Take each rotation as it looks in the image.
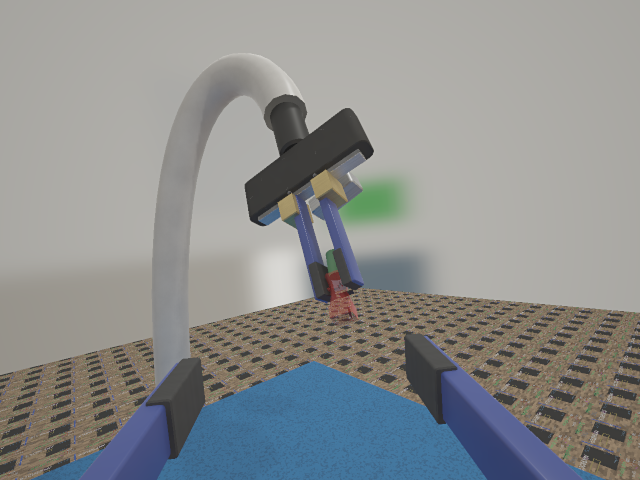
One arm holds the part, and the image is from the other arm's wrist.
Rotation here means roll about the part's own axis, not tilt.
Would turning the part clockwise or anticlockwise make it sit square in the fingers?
Anticlockwise
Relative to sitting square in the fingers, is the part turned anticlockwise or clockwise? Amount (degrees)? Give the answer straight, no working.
12 degrees clockwise
